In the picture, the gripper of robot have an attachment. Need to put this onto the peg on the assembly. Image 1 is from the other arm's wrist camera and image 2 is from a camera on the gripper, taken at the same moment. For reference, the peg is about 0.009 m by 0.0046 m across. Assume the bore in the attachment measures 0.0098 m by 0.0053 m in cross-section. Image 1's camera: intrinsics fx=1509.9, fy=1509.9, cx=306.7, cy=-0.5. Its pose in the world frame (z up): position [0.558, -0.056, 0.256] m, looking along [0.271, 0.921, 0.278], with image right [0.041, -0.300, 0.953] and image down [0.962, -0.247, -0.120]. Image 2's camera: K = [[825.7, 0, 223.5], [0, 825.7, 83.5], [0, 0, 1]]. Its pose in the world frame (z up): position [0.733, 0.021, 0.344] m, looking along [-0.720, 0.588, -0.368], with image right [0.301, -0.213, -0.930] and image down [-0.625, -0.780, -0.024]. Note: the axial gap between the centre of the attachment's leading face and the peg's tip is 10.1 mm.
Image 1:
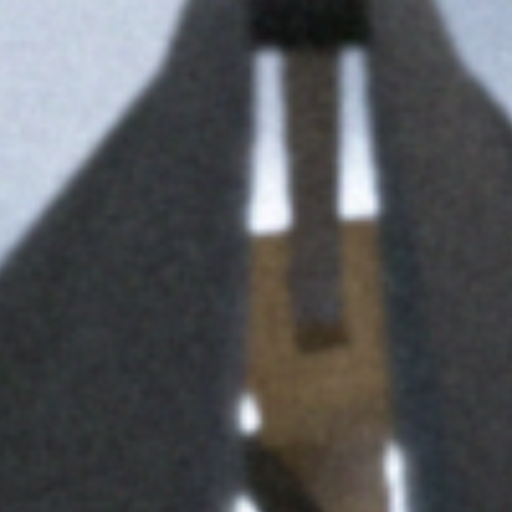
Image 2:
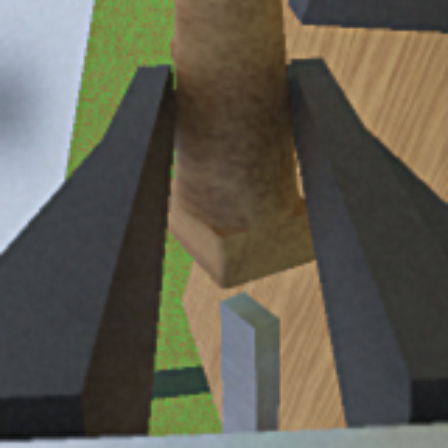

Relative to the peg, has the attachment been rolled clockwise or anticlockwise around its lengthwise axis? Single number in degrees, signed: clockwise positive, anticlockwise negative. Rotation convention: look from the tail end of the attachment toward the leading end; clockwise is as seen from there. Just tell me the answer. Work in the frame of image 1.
8.2
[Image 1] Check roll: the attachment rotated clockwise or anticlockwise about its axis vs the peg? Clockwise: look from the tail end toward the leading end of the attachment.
clockwise
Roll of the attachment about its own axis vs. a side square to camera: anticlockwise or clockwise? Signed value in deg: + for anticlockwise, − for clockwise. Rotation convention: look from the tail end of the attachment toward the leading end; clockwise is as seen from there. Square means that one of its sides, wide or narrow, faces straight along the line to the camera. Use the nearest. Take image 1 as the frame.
-4.6
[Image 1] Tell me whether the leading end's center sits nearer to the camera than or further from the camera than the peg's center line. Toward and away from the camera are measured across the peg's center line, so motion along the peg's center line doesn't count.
further
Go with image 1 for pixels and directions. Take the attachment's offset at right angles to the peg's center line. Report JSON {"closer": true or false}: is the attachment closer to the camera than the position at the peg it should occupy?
{"closer": false}
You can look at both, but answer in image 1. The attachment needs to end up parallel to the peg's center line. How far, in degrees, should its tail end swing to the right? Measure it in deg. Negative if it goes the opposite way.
-1.9
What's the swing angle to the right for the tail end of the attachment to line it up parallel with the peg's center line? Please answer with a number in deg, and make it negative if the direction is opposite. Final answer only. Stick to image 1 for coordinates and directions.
-1.9
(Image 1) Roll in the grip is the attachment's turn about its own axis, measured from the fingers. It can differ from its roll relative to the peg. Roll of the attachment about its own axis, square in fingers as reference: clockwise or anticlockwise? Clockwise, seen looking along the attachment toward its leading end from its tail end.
anticlockwise
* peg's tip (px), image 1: [315, 279]
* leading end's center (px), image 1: [316, 306]
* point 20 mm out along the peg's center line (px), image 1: [317, 372]
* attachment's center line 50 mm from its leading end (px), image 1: [334, 492]
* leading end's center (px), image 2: [238, 244]
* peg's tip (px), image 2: [249, 309]
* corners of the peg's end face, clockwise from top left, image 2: [220, 301], [243, 291], [279, 318], [255, 329]
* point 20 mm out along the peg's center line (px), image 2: [248, 190]
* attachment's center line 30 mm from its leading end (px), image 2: [230, 55]
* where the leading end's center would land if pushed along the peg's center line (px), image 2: [239, 302]
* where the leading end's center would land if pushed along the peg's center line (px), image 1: [315, 256]
